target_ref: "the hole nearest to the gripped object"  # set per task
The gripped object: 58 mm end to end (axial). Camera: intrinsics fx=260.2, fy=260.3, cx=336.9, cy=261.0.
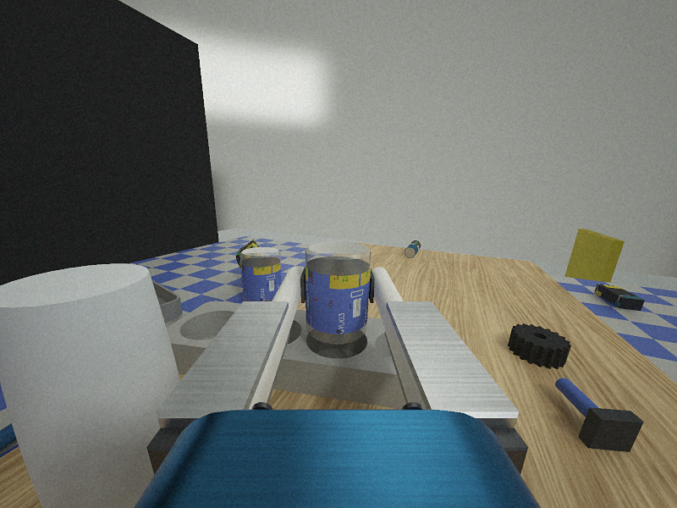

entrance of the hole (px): (336, 339)
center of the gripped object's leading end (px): (336, 328)
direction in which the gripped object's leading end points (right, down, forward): [-0.02, 0.96, 0.28]
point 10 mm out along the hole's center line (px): (337, 326)
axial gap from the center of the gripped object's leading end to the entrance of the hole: 8.5 mm
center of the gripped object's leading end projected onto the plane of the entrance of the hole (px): (336, 339)
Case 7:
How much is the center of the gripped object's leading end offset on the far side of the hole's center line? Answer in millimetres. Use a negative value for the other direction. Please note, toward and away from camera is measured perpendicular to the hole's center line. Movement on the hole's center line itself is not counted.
0.0
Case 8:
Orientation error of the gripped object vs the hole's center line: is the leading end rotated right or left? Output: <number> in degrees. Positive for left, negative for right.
-0.1
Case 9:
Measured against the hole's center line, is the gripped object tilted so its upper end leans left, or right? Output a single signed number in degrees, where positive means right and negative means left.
-0.1
